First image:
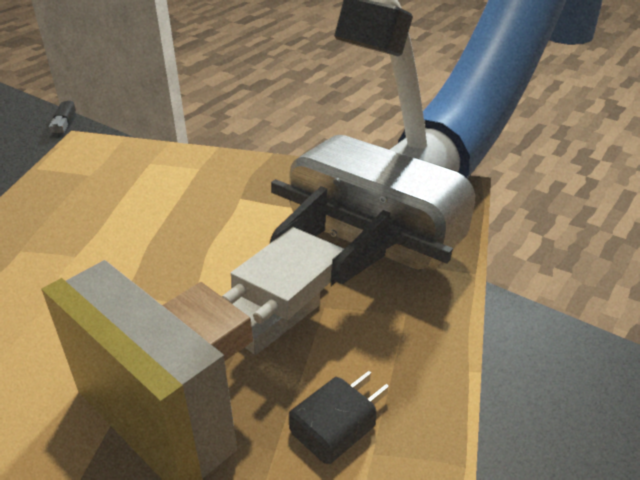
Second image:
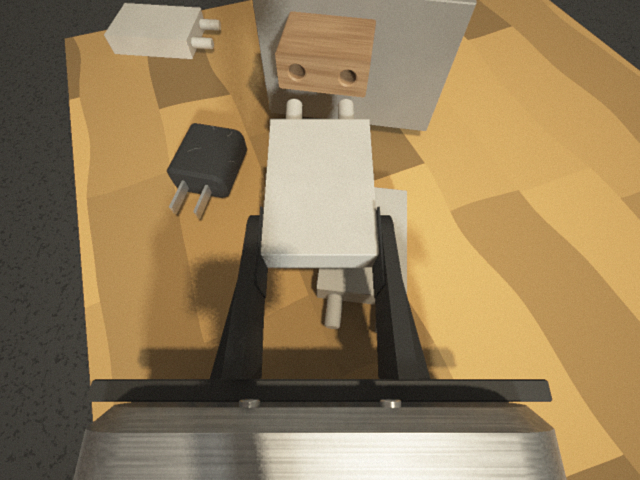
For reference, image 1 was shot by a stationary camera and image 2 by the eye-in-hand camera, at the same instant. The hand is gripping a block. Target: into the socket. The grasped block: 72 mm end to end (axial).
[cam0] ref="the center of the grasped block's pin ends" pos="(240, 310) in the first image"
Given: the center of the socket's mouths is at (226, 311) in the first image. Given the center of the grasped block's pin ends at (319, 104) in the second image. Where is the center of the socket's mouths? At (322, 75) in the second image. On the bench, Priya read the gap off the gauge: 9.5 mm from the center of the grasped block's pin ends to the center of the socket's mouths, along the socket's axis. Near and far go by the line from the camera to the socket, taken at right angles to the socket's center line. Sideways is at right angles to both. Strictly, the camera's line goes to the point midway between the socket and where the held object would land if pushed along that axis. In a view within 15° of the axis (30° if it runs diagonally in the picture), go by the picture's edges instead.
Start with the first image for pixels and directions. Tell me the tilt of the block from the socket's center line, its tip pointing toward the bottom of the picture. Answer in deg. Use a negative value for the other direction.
4
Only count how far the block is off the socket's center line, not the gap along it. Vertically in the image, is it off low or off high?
Low
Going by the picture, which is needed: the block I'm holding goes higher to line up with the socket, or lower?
higher
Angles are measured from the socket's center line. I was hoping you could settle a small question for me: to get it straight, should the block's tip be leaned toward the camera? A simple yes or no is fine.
No
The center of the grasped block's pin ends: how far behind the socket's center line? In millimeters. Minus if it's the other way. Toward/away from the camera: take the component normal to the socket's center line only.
5.5
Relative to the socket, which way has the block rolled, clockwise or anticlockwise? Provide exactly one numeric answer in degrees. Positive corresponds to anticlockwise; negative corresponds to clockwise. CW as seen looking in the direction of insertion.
0
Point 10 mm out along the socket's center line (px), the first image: (241, 301)
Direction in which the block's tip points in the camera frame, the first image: [-0.57, 0.45, -0.69]
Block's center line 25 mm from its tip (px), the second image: (319, 151)
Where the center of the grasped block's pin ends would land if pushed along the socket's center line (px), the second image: (323, 89)
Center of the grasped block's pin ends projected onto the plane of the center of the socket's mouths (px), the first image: (226, 319)
